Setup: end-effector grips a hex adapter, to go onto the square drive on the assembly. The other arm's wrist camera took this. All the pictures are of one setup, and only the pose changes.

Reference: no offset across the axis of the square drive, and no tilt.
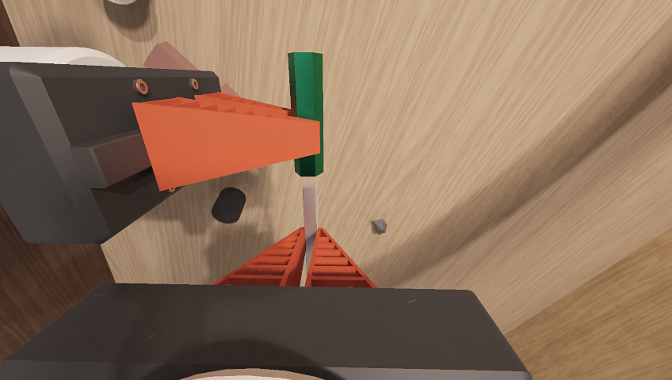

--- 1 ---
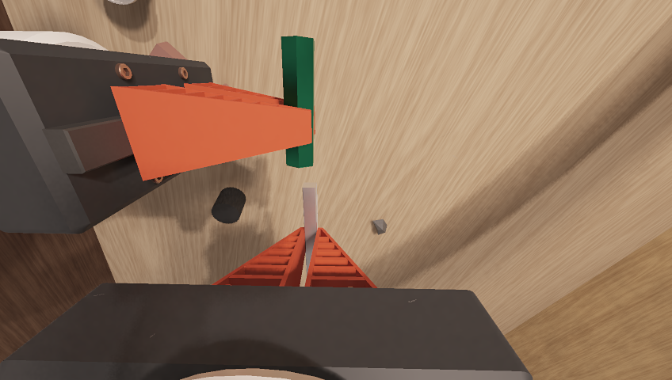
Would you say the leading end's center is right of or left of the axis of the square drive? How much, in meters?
left, 0.0038 m
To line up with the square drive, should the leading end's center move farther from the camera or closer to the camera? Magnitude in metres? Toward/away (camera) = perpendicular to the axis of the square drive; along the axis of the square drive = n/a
farther, 0.0013 m
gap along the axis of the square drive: 0.0109 m

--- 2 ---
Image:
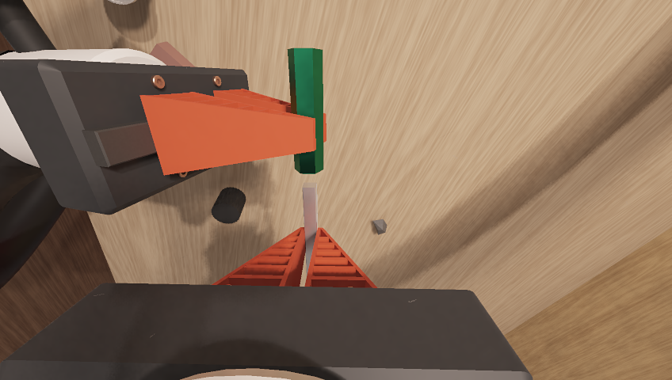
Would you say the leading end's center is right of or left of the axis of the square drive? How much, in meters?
0.0000 m
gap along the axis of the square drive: 0.0076 m

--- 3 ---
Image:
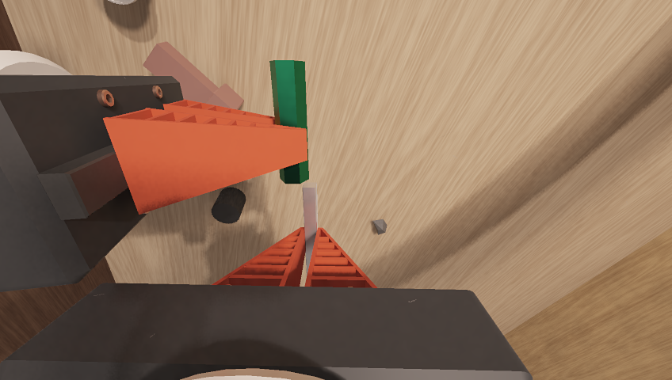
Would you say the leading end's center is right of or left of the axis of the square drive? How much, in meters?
left, 0.0069 m
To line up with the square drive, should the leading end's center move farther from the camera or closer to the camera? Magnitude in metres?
farther, 0.0010 m
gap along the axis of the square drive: 0.0035 m

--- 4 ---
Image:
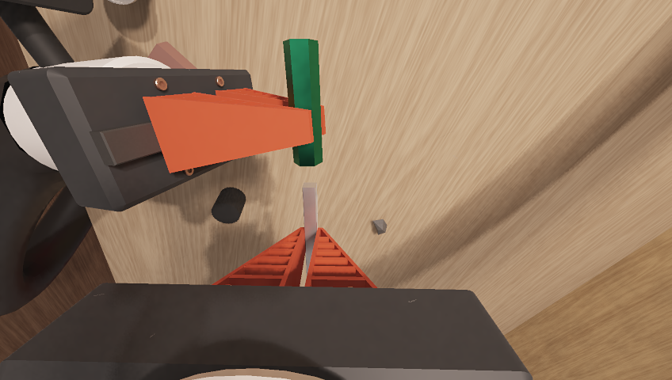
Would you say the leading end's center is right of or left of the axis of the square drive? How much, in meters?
left, 0.0003 m
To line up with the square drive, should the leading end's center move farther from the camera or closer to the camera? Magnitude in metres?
closer, 0.0015 m
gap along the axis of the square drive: 0.0105 m

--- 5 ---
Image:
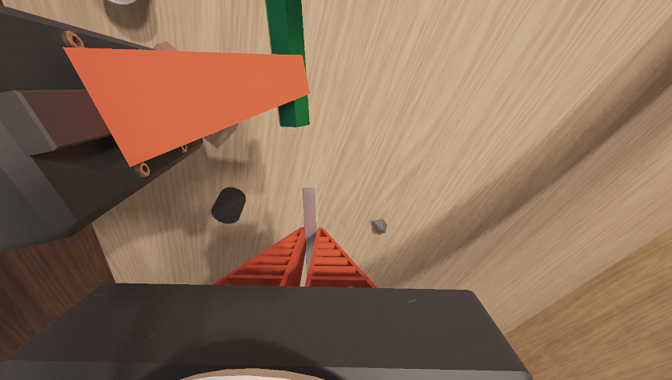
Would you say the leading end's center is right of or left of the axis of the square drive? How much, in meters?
left, 0.0055 m
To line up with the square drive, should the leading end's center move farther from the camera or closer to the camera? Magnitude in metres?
farther, 0.0036 m
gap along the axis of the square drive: 0.0285 m

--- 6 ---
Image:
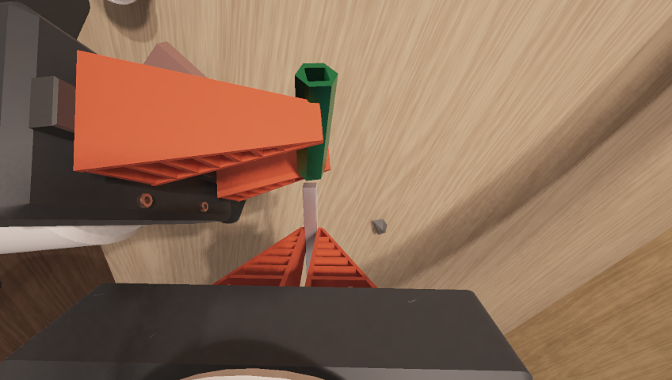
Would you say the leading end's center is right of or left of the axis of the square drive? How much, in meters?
right, 0.0010 m
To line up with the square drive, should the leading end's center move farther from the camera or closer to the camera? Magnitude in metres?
closer, 0.0011 m
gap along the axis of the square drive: 0.0069 m

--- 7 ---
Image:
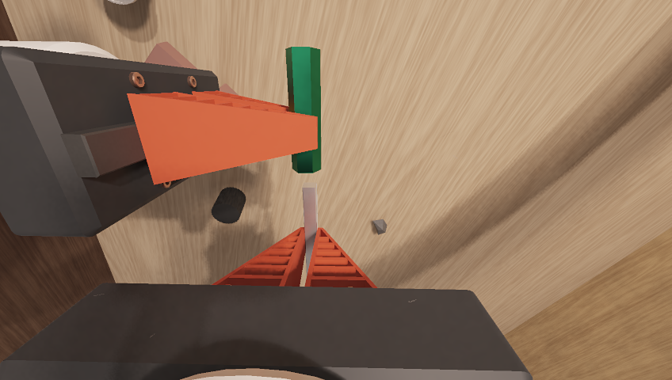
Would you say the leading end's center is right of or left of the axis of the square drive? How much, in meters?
left, 0.0011 m
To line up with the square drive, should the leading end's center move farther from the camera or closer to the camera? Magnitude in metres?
farther, 0.0004 m
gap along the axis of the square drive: 0.0078 m
